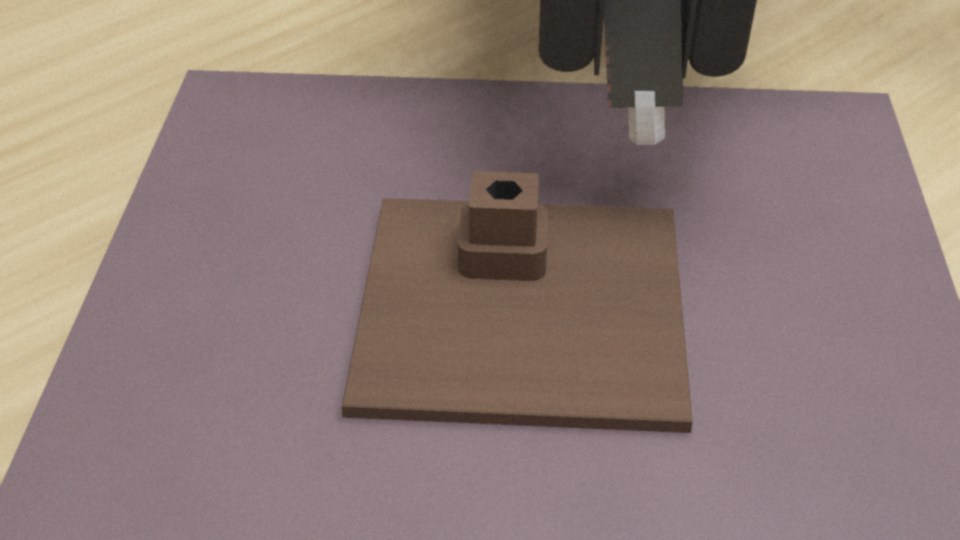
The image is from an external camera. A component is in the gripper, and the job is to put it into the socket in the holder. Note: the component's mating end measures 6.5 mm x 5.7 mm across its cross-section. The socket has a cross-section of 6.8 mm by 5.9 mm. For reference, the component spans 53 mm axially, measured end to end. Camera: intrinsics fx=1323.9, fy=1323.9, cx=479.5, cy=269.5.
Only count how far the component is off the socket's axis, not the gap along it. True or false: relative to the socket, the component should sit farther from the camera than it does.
False

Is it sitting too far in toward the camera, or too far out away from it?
Too far out away from it

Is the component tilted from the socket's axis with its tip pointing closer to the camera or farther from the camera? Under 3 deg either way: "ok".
closer

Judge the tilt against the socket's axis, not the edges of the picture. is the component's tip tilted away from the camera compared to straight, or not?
no

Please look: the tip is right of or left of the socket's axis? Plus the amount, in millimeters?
right, 25.2 mm

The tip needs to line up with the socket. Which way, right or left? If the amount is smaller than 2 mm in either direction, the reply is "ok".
left

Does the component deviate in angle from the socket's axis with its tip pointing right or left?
right

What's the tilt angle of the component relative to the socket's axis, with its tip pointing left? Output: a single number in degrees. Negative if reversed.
-6.2
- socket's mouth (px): (504, 190)
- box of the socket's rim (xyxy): [486, 180, 522, 199]
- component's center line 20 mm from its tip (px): (643, 34)
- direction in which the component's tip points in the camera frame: [0.09, 0.89, 0.46]
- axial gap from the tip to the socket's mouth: 2.0 mm
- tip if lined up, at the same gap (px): (504, 180)
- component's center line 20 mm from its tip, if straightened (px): (656, 42)
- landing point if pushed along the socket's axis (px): (646, 148)
